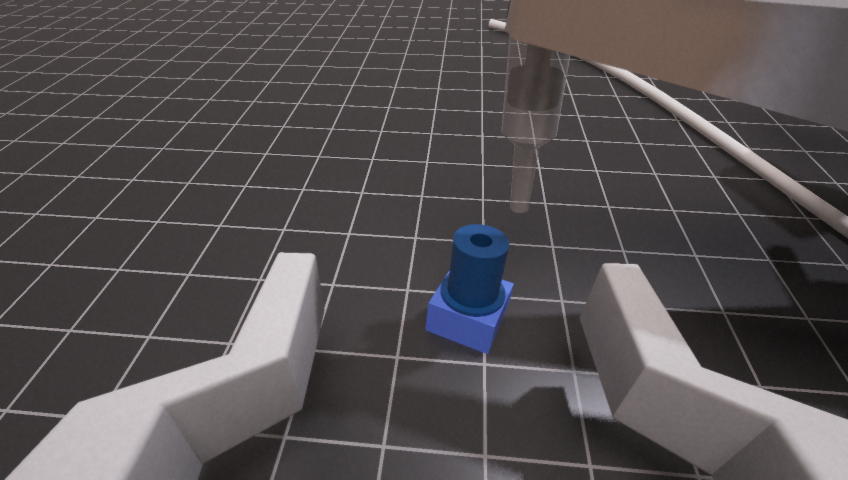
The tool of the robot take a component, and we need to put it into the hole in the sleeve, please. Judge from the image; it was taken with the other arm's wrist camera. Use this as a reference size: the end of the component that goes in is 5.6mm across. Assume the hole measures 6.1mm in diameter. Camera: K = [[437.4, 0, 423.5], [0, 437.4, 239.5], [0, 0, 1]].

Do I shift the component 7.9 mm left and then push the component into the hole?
No. Swing the component's rear end 4.3° right, pivoting on its tip. Then make that move, and push it straight in.
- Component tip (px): (519, 208)
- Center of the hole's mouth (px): (481, 240)
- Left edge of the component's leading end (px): (509, 207)
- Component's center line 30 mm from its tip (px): (534, 87)
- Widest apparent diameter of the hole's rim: 23 px
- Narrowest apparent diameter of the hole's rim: 13 px
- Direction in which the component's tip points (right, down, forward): [0.03, 0.79, 0.61]
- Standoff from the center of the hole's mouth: 11.9 mm
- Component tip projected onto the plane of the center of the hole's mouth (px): (510, 245)
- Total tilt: 4.6°
